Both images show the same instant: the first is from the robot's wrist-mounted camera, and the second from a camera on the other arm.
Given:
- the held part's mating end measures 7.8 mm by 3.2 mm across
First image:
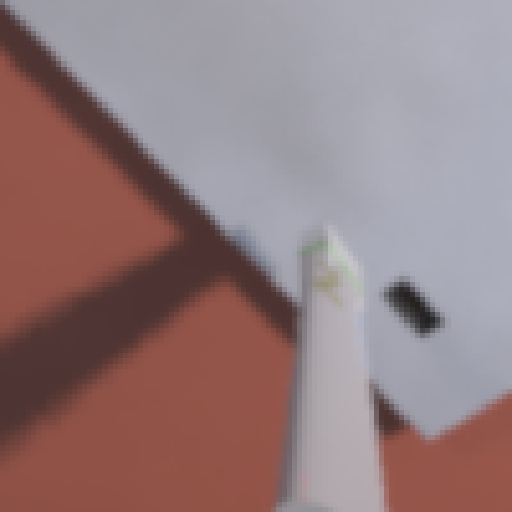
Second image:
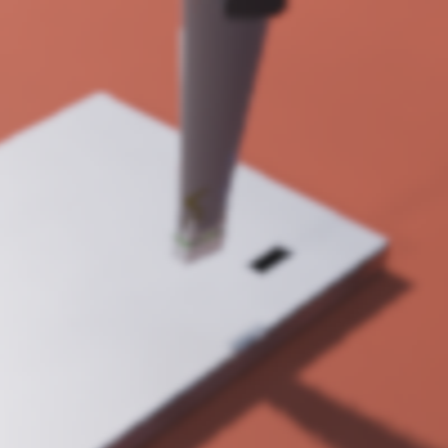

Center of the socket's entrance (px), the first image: (412, 308)
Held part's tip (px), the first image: (331, 251)
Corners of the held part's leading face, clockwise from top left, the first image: (300, 232), (326, 219), (361, 269), (336, 281)
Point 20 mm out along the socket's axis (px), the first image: (420, 410)
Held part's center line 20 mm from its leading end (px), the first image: (333, 366)
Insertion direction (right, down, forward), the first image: [0.00, -0.68, 0.73]
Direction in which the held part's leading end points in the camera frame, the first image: [0.00, -0.72, 0.70]
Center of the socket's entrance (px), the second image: (270, 259)
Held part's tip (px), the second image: (197, 253)
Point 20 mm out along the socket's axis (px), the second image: (279, 155)
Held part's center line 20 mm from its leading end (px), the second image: (211, 142)
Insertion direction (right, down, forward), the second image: [-0.11, 0.80, 0.59]
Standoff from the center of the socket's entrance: 10 mm
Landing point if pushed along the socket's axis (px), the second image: (194, 304)
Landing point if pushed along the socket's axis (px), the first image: (331, 205)
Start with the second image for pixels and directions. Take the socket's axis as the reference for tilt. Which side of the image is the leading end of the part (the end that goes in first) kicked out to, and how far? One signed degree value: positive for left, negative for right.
3°
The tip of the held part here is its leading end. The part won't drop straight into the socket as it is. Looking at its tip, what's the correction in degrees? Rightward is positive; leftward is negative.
+3°
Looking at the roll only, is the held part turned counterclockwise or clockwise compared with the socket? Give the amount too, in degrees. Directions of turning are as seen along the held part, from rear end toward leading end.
8° clockwise
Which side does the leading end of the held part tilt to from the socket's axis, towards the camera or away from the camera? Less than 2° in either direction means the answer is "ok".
ok
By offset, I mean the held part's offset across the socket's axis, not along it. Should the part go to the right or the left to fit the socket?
It should go to the right.
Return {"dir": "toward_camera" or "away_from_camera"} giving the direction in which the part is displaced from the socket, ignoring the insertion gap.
{"dir": "toward_camera"}
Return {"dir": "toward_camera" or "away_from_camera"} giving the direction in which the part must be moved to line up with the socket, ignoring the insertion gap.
{"dir": "away_from_camera"}
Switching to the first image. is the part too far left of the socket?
yes
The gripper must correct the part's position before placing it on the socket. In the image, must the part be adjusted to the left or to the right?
To the right
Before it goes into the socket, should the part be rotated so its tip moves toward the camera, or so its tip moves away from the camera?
It should be rotated so its tip moves away from the camera.
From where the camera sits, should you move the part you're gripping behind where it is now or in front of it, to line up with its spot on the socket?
Behind
